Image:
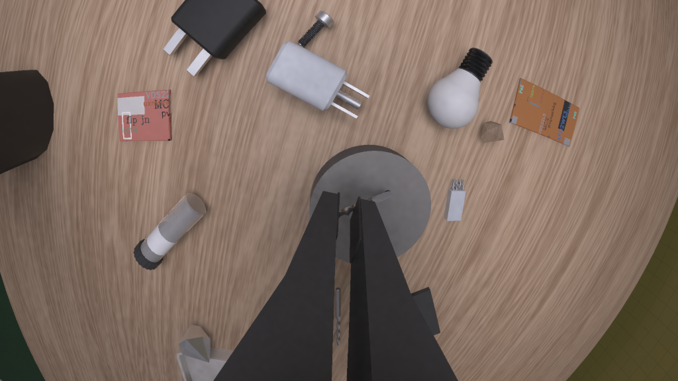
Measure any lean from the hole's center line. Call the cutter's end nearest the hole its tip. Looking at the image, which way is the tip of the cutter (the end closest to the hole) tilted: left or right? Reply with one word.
right

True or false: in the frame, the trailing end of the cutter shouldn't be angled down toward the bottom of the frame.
False
